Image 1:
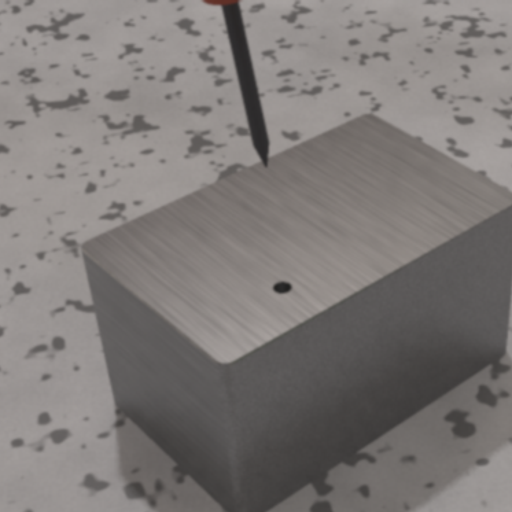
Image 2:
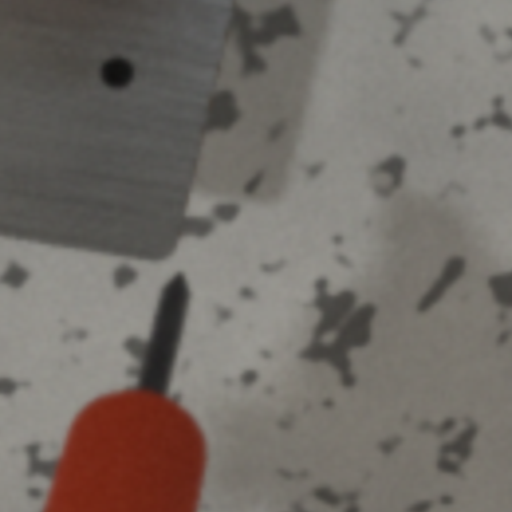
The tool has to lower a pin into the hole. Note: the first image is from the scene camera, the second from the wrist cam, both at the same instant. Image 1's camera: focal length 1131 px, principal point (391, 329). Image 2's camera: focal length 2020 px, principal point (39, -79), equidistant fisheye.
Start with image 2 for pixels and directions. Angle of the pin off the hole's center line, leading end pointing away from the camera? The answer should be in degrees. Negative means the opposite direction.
1

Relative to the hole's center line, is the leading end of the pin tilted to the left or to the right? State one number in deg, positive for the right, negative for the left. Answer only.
10

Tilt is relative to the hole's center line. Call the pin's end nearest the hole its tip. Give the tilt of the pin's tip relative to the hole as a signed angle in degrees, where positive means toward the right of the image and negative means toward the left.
+10°

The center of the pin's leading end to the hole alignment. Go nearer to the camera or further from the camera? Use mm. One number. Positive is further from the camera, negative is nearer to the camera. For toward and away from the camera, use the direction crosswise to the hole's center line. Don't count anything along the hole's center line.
-7.4

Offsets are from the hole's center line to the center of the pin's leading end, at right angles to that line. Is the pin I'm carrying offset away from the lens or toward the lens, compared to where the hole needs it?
It's offset away from the lens.

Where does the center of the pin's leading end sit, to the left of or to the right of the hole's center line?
Right

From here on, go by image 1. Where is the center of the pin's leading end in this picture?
(266, 166)

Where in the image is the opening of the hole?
(282, 287)

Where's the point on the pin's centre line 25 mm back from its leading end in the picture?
(233, 20)

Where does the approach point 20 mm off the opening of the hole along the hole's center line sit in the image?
(275, 200)

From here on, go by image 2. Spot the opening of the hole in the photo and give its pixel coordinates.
(117, 73)

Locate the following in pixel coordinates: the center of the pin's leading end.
(180, 273)

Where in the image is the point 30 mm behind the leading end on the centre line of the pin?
(138, 445)

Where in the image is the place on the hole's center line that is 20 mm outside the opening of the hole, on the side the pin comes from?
(124, 151)

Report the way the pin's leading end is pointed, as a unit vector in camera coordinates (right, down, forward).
[0.18, -0.31, 0.93]

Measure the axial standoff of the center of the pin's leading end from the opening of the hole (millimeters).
32.4 mm

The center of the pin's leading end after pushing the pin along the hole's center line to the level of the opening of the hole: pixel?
(161, 131)

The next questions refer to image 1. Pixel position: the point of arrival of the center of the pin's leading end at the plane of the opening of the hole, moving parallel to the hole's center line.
(278, 316)

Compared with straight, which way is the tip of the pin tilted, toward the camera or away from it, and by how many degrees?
Toward the camera, 7°

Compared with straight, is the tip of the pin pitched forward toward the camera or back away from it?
The tip is pitched forward toward the camera.
